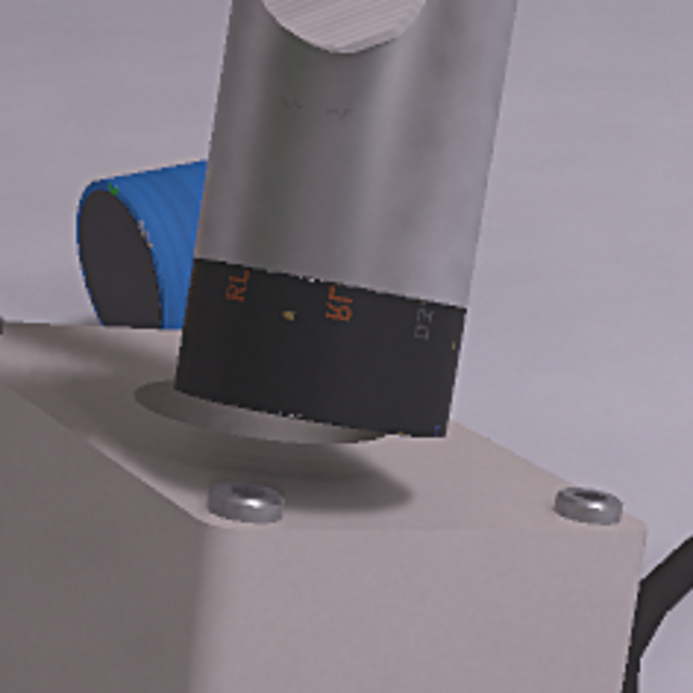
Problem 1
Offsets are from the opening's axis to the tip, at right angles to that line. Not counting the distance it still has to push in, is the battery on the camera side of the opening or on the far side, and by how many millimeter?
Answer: On the camera side, 33.2 mm.
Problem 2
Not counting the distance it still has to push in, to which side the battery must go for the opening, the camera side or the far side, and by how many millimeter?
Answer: To the far side, 33.2 mm.
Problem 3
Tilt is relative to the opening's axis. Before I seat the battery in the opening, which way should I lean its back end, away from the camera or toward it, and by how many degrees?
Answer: Toward the camera, by 9.7 degrees.
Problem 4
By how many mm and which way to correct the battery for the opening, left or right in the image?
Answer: 4.7 mm left
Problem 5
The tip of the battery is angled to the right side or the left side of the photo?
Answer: It is angled to the left side.
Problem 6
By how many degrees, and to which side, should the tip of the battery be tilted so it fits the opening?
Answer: 2.2° to the right
